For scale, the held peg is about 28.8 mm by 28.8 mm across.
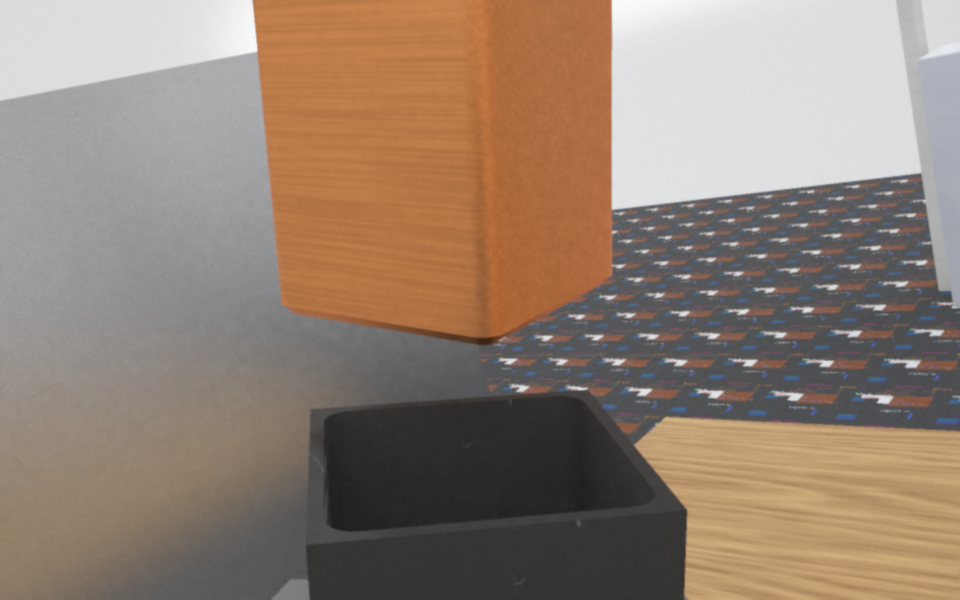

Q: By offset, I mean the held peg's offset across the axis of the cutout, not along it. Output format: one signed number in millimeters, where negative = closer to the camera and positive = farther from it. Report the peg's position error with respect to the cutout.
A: 17.1
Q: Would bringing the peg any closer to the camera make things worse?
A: No
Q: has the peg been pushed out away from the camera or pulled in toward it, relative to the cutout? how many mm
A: pushed out away from the camera, 17.1 mm
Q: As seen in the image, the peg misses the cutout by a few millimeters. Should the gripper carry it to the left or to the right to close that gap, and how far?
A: To the right, 1.9 mm
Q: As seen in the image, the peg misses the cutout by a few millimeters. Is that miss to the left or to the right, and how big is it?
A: To the left, 1.9 mm
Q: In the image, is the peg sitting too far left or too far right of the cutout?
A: Left
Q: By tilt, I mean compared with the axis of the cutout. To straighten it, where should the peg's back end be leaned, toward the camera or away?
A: It should be leaned away from the camera.
